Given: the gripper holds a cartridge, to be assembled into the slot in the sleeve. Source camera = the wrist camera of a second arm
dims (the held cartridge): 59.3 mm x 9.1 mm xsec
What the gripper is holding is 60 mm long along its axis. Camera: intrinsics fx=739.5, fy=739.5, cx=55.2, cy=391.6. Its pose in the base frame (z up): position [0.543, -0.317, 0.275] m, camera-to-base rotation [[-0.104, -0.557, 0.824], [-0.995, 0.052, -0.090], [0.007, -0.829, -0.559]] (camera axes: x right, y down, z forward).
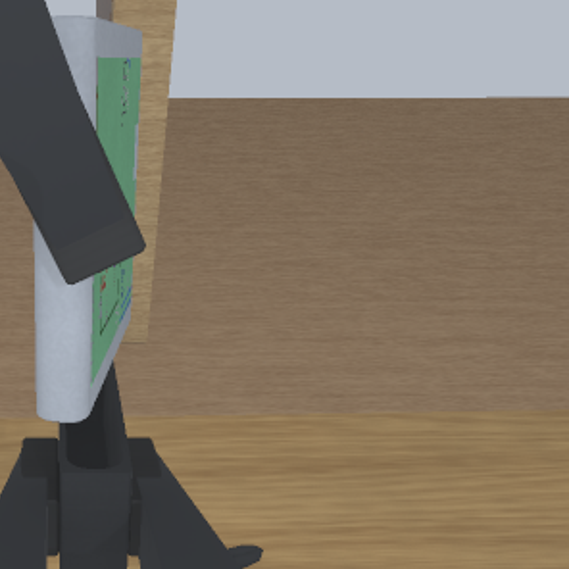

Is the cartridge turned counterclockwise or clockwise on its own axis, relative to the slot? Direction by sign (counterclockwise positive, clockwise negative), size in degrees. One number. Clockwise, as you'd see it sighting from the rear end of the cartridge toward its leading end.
-13
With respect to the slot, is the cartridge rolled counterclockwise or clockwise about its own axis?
Clockwise
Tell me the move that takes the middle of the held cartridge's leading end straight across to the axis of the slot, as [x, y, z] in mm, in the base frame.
[8.0, -1.1, -1.1]
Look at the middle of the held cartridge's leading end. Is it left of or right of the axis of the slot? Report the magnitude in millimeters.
0 mm
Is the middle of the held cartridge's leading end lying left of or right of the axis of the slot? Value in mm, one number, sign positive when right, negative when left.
0
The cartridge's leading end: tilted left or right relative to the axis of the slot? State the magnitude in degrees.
0 deg
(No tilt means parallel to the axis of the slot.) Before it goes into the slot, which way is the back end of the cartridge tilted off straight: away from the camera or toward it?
The back end is tilted 2° away from the camera.
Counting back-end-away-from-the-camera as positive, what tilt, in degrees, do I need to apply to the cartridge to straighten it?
-2 degrees
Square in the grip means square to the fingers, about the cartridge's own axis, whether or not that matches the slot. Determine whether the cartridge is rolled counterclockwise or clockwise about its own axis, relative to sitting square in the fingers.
Clockwise
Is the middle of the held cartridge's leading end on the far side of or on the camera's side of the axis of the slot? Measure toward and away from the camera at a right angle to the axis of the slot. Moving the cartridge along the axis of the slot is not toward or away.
Camera's side
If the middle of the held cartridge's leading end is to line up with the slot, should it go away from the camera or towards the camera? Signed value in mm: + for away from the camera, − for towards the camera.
8
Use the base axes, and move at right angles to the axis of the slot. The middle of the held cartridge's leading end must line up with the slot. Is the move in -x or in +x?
+x
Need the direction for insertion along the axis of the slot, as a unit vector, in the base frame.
[-0.14, 0.01, -0.99]
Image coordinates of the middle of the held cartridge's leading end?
(90, 359)
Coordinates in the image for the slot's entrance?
(89, 394)
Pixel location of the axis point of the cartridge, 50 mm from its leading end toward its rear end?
(95, 91)
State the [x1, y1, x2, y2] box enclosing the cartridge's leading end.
[37, 314, 130, 422]
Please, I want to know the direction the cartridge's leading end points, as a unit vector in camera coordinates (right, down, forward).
[0.00, 0.91, 0.41]
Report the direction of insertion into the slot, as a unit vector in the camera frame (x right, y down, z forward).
[0.00, 0.90, 0.44]
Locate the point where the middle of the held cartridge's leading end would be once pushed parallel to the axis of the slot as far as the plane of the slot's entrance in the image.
(89, 412)
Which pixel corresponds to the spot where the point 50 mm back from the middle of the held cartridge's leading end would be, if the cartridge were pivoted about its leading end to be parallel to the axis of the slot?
(96, 91)
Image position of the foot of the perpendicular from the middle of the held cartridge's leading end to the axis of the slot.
(90, 343)
